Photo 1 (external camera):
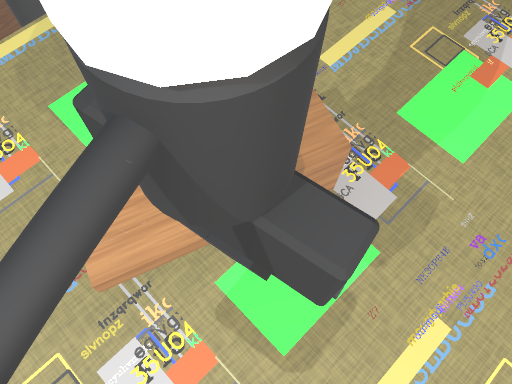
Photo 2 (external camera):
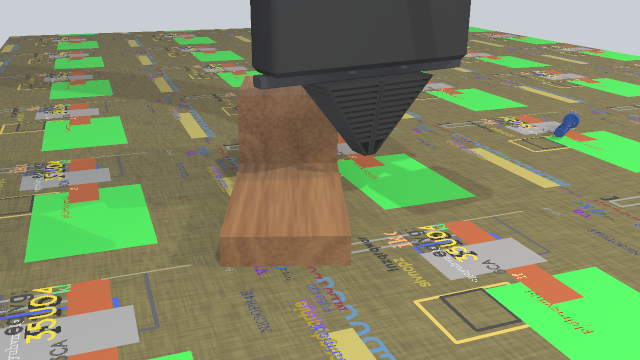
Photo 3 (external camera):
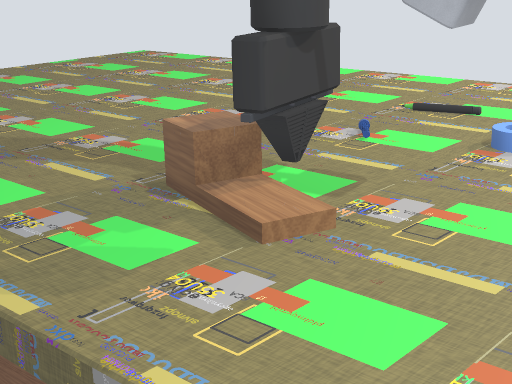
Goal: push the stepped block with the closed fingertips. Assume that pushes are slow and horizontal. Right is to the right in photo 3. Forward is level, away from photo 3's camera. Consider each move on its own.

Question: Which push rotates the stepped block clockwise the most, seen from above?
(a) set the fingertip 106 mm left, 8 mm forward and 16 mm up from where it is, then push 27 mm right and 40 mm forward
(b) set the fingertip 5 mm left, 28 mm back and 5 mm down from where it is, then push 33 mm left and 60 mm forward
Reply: (a)

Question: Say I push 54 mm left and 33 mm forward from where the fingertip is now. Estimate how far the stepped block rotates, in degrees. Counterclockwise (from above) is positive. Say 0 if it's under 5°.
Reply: 28
